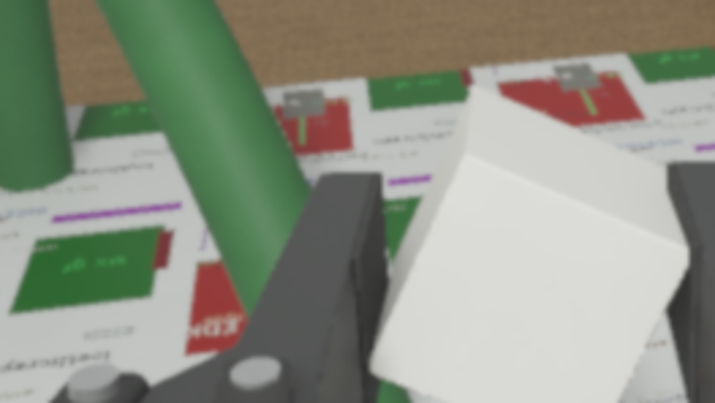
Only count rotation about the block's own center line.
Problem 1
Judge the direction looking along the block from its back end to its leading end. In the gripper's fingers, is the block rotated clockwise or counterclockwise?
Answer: clockwise
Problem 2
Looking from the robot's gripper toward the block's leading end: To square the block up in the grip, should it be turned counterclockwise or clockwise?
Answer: counterclockwise
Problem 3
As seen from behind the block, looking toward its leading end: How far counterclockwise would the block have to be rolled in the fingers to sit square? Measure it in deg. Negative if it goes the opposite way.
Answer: 25.9
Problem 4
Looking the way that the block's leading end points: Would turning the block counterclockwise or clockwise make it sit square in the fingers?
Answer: counterclockwise
